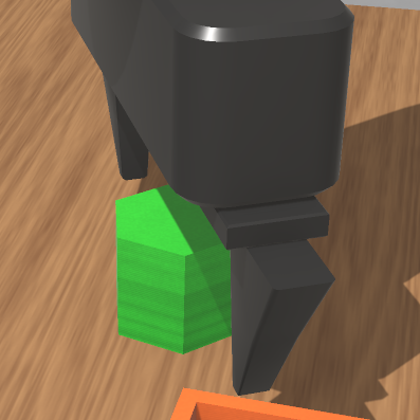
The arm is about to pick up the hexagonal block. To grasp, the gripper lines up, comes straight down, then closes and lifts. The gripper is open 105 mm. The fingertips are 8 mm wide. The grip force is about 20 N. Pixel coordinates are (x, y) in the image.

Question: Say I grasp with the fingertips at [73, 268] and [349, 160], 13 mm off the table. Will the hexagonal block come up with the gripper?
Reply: No.
